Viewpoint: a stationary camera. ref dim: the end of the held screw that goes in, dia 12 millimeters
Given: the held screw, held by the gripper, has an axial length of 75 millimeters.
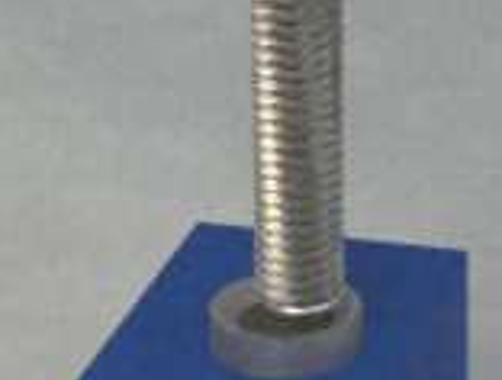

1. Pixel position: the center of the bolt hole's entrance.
(286, 306)
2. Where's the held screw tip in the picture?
(299, 292)
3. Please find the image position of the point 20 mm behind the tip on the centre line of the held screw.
(298, 165)
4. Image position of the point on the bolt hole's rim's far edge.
(285, 284)
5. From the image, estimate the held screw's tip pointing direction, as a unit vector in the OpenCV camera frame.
[-0.03, 0.84, 0.54]
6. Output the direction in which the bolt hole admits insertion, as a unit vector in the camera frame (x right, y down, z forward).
[-0.01, 0.90, 0.44]
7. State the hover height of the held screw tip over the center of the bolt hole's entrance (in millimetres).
2.7 mm
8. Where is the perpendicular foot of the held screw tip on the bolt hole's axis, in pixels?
(285, 288)
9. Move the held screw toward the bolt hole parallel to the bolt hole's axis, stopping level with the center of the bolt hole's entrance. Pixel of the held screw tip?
(300, 310)
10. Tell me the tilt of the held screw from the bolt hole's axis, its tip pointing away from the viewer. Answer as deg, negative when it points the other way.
+7.0
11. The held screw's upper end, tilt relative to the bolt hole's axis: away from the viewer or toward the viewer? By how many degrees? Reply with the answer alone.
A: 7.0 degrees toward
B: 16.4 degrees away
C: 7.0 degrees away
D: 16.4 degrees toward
A
